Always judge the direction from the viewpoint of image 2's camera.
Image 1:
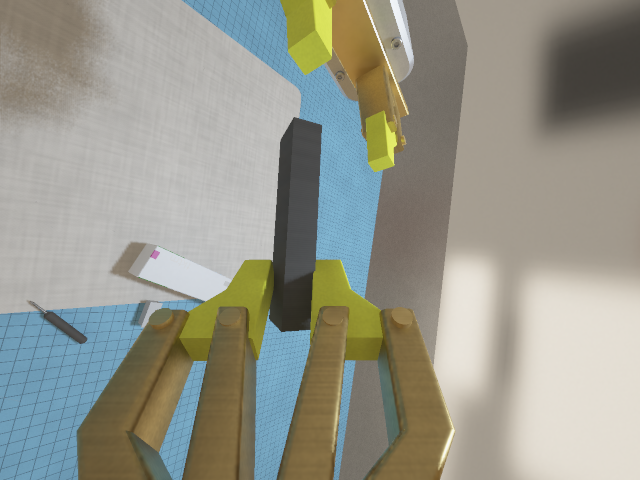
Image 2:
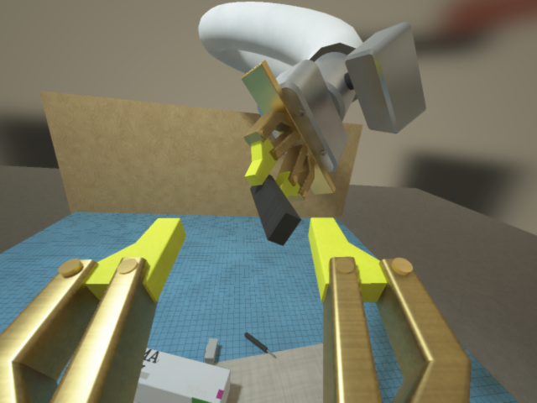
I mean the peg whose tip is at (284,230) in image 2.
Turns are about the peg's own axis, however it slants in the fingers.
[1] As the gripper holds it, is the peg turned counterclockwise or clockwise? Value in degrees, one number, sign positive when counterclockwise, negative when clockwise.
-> 24

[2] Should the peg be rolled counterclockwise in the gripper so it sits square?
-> no

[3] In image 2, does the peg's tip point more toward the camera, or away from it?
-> toward
